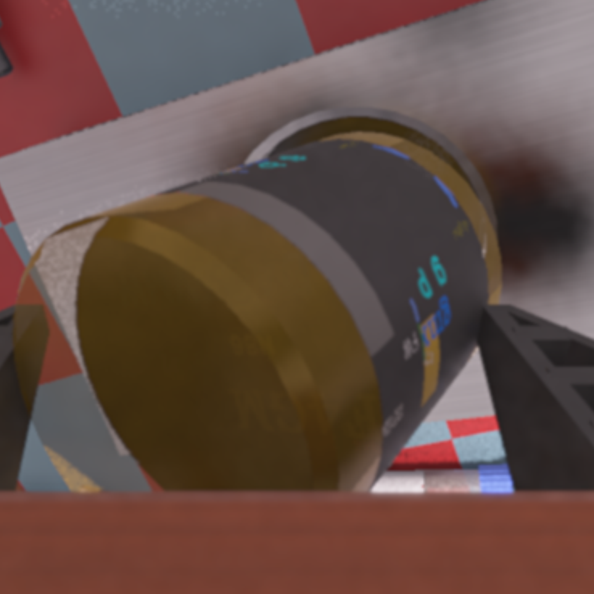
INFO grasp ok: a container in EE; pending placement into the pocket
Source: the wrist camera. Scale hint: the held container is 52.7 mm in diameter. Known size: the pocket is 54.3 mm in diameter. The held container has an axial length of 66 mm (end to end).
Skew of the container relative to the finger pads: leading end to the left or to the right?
Right

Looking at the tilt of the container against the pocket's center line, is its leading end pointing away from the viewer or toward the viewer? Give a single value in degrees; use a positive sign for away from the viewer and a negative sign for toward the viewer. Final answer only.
-4.2

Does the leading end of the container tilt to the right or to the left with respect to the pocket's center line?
Right

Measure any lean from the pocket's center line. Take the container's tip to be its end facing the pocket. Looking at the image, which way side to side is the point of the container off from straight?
Right

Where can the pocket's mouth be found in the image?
(351, 250)

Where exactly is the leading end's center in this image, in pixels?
(367, 267)

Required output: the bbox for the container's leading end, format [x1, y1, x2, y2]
[266, 142, 493, 376]

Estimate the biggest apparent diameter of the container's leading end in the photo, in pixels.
245

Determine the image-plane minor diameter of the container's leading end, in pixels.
215

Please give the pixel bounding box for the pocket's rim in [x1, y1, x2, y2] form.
[229, 118, 486, 362]

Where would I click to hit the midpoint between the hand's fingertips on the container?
(262, 318)

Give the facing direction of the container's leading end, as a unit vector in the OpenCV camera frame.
[0.56, -0.38, 0.73]

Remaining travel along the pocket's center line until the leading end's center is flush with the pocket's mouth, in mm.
8.3 mm

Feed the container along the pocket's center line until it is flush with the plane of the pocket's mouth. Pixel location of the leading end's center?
(371, 253)
